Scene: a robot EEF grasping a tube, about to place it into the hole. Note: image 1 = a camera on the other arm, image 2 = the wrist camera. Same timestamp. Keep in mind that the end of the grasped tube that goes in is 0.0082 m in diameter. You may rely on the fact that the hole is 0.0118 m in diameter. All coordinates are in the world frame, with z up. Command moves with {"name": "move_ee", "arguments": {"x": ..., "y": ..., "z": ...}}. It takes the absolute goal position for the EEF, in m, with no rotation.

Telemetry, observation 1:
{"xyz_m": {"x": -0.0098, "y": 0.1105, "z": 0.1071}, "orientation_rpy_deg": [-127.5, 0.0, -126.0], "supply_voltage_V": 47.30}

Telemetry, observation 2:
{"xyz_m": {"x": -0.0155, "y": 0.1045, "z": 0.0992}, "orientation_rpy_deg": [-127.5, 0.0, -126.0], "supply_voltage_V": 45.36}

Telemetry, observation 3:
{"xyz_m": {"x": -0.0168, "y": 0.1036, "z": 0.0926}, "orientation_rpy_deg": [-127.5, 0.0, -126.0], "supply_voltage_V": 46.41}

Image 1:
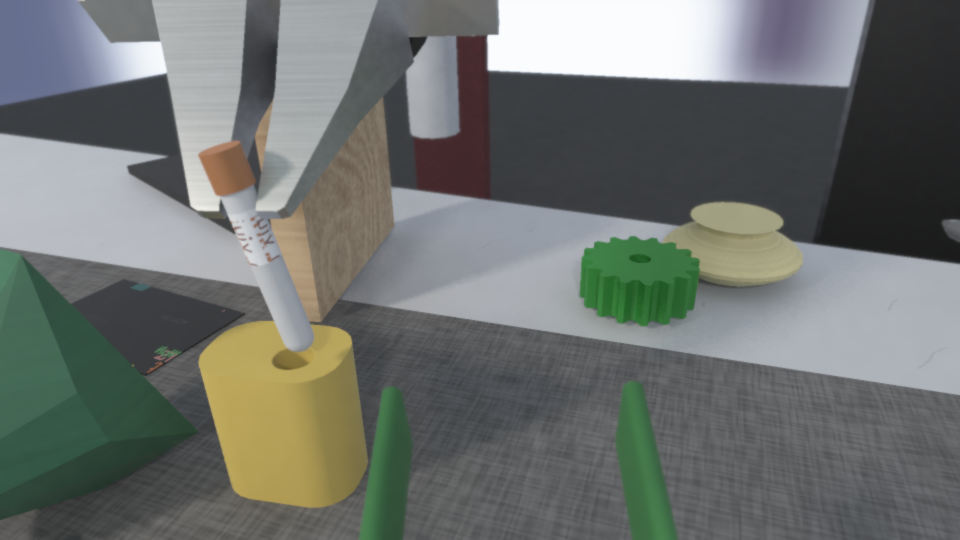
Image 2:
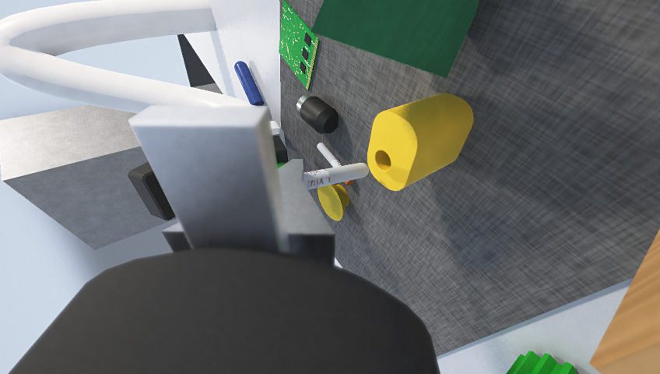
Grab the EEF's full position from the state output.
{"x": -0.0168, "y": 0.1036, "z": 0.0926}

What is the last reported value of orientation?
[-127.5, 0.0, -126.0]

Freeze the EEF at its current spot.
{"name": "move_ee", "arguments": {"x": -0.0168, "y": 0.1036, "z": 0.0926}}
